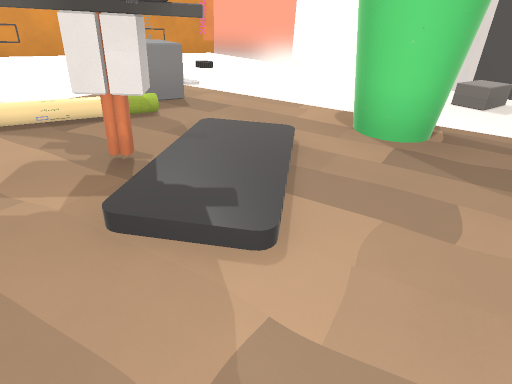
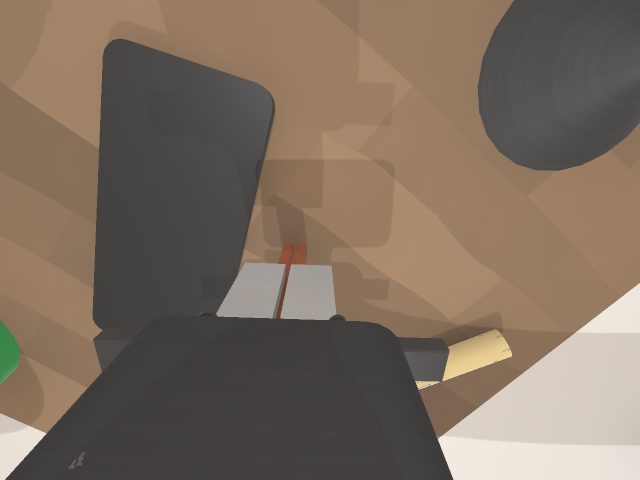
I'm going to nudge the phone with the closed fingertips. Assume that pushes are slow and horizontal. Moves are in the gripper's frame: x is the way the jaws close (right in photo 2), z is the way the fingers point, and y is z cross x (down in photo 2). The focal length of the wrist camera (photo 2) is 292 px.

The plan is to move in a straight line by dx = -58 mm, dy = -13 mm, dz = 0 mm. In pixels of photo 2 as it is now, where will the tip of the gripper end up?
(180, 225)

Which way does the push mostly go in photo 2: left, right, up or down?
left

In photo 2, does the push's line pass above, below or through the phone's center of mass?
Through it

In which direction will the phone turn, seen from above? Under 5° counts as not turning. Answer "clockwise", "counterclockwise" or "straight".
straight

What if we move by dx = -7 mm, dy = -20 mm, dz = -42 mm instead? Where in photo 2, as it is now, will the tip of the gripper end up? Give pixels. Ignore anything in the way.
(269, 245)

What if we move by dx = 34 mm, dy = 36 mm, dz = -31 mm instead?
(361, 352)

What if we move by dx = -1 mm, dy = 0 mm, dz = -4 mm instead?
(292, 256)

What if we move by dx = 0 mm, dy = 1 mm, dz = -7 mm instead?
(293, 259)
